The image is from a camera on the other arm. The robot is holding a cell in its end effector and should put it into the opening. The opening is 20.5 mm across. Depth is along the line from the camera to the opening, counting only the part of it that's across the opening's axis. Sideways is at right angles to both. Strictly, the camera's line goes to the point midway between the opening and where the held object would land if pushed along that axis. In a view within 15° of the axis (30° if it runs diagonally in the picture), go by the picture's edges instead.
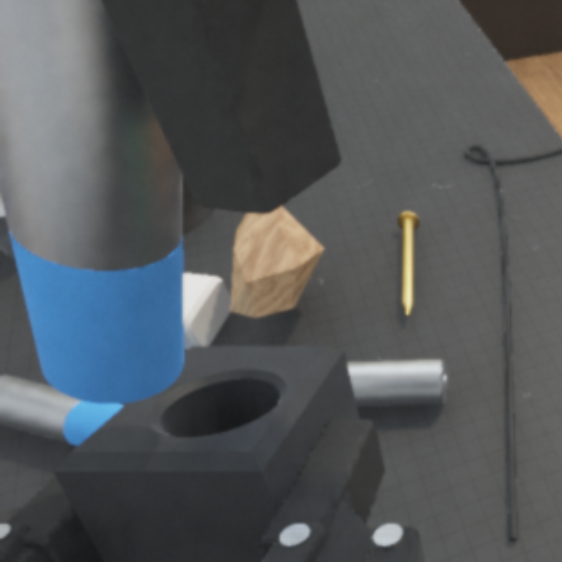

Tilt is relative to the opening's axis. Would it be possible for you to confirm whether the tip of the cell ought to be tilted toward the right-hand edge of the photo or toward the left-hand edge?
It ought to be tilted toward the right-hand edge.

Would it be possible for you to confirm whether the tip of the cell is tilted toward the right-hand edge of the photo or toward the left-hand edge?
It is tilted toward the left-hand edge.

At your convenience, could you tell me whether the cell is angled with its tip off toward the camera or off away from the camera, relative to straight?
Away

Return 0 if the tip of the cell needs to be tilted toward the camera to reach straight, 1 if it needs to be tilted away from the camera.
0

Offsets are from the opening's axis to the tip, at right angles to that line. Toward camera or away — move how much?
5.4 mm away from the camera.

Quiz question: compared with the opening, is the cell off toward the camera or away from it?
Toward it

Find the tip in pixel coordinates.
(116, 361)

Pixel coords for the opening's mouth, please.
(220, 400)

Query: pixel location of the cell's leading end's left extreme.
(42, 372)

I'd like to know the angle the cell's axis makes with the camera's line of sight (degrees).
43°

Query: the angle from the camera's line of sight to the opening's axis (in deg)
62°

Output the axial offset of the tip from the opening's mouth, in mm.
15.2 mm

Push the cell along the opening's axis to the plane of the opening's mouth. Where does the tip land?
(150, 437)

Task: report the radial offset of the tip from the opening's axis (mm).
13.3 mm
